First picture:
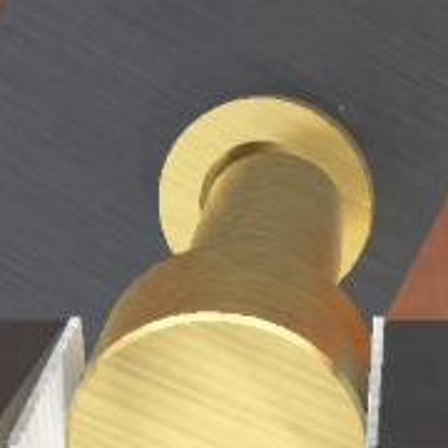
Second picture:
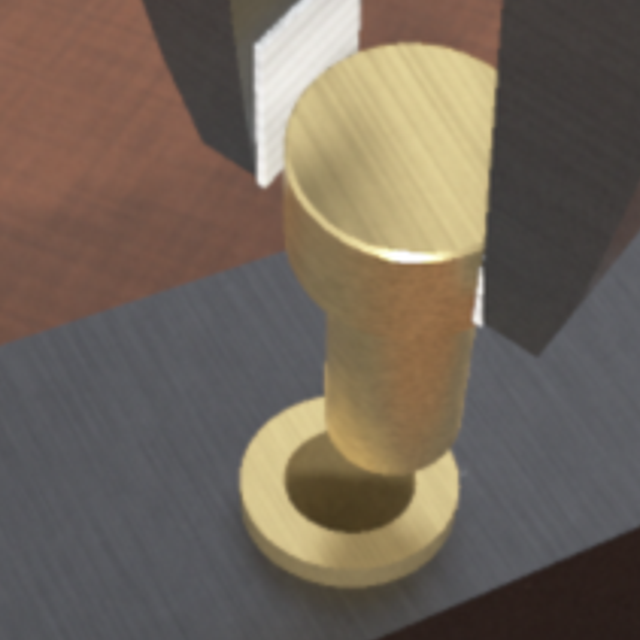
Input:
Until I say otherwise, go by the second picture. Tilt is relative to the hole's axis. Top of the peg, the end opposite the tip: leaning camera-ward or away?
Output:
Camera-ward

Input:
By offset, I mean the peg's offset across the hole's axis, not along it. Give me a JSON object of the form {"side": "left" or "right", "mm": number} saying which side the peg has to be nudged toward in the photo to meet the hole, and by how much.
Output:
{"side": "left", "mm": 4.8}

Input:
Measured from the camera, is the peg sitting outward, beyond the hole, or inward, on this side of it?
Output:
Inward

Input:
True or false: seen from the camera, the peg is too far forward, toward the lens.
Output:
True
